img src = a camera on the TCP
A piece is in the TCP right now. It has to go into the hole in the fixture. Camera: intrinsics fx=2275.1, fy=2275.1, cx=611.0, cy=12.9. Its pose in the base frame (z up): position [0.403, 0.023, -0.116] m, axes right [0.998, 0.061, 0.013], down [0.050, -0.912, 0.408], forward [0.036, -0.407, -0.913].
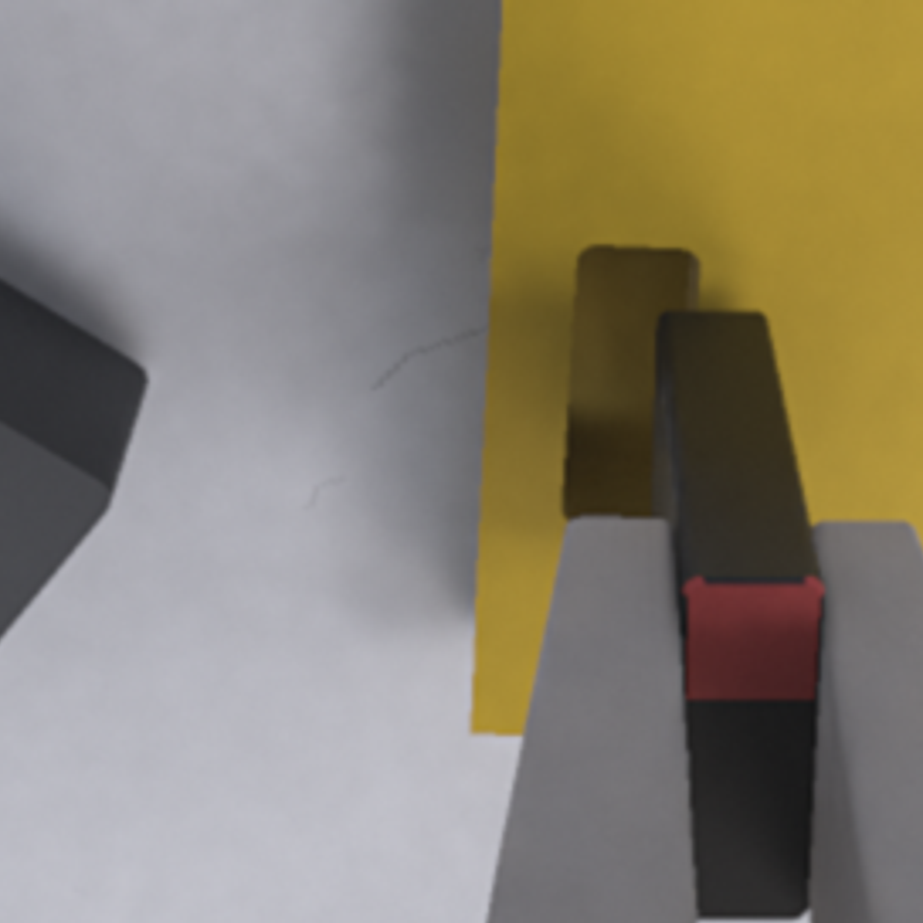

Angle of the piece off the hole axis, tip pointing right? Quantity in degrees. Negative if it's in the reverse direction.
-1
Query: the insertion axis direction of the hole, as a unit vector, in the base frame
[0.00, 0.00, -1.00]
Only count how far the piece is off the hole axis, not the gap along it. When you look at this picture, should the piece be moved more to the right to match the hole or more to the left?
left
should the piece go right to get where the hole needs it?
no
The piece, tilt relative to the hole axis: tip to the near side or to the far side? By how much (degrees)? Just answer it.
6° to the far side
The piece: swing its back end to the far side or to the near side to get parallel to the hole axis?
far side
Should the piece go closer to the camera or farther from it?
Closer
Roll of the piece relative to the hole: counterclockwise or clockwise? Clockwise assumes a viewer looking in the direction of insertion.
counterclockwise
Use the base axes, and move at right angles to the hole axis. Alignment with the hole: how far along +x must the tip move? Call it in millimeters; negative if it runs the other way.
-5.2
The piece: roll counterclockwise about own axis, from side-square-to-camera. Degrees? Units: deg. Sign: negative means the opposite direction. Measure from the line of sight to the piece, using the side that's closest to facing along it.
-8
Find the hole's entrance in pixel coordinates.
(629, 390)
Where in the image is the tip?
(707, 455)
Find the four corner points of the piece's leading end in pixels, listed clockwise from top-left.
(655, 307), (769, 308), (757, 596), (649, 596)
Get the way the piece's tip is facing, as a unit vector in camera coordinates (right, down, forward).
[-0.03, -0.31, 0.95]
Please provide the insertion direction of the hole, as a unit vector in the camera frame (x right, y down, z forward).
[-0.01, -0.41, 0.91]
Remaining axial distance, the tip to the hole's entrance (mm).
3.0 mm
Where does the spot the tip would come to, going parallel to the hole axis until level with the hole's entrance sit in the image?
(705, 428)
